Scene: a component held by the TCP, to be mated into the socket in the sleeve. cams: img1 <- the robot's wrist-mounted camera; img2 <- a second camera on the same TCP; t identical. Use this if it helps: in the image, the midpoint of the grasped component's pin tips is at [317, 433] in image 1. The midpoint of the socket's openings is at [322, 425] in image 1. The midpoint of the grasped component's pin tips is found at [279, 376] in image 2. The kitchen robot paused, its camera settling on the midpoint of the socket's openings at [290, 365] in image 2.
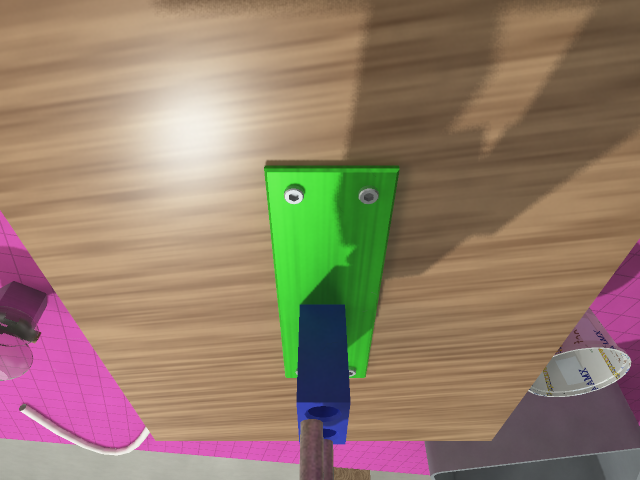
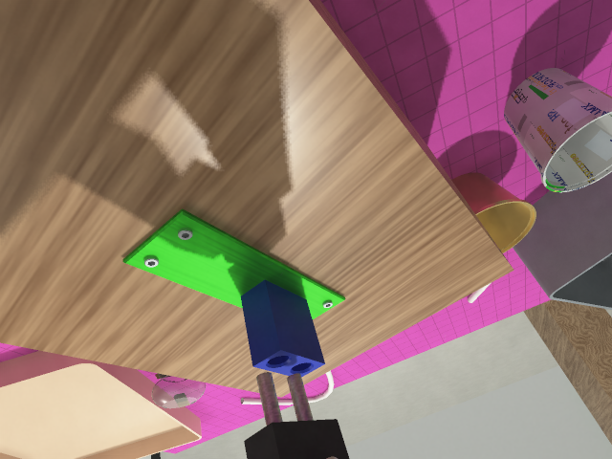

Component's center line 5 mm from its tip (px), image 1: [317, 457]
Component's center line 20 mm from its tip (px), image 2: [296, 444]
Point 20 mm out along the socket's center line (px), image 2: [305, 429]
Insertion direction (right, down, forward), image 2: [-0.24, -0.74, 0.63]
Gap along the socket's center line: 0.004 m
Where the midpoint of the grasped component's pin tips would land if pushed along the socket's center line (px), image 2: [276, 364]
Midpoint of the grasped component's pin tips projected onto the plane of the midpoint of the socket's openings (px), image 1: [317, 415]

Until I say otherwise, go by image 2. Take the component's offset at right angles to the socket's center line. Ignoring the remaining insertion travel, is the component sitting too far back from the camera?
No.

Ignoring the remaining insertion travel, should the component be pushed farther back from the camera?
Yes.

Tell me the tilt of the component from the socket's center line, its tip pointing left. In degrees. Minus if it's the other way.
1.6

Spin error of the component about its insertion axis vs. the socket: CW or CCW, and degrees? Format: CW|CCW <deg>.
CCW 11.5

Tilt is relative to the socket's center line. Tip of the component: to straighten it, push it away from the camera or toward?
Away

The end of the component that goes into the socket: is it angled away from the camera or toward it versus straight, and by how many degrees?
Toward the camera, 1.9°

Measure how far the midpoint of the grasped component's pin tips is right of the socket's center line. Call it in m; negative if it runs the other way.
-0.004

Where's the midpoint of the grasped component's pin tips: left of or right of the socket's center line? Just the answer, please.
Left

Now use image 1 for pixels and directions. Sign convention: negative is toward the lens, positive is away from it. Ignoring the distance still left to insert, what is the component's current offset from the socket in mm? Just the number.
-6

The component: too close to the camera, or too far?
Too close
